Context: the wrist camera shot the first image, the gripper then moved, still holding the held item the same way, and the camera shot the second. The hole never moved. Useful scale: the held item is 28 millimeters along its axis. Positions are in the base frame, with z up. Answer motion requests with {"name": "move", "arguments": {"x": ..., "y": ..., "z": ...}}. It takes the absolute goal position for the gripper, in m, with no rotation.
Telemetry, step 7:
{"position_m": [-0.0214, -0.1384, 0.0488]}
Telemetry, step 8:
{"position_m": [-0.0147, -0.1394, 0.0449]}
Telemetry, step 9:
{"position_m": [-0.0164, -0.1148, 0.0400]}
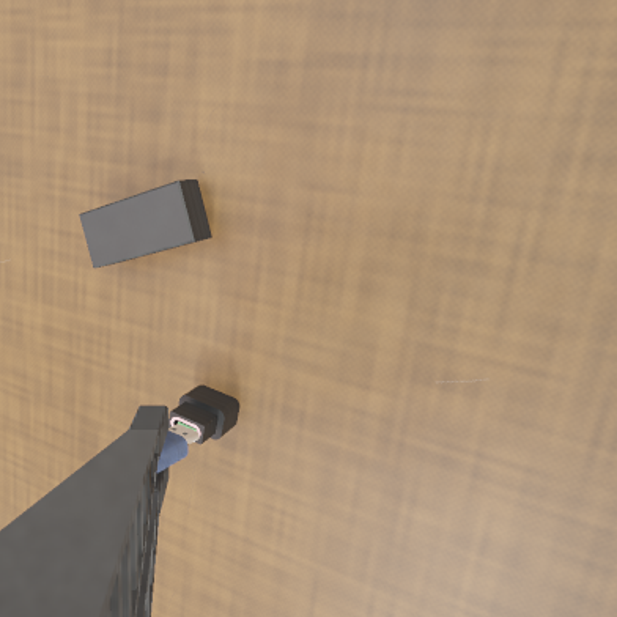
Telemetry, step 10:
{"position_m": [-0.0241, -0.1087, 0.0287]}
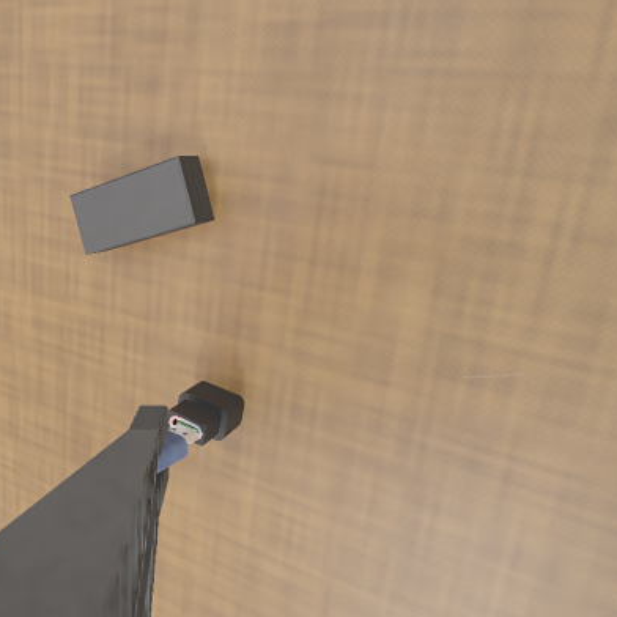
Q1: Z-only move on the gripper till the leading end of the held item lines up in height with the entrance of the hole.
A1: {"name": "move", "arguments": {"x": -0.0241, "y": -0.1087, "z": 0.0275}}
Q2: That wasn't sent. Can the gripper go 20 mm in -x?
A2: {"name": "move", "arguments": {"x": -0.0441, "y": -0.1087, "z": 0.0287}}
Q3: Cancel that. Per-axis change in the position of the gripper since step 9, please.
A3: [-0.0077, 0.0061, -0.0113]
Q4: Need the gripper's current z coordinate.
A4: 0.0287 m
